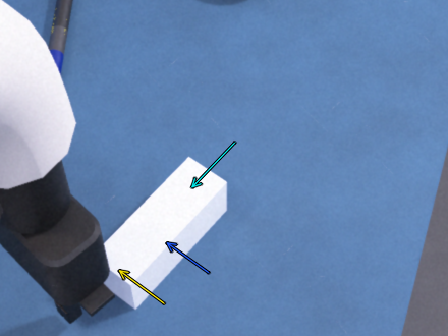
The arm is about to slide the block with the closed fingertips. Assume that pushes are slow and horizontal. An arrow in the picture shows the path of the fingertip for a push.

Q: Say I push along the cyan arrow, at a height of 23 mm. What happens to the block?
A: It slides along with almost no turn.
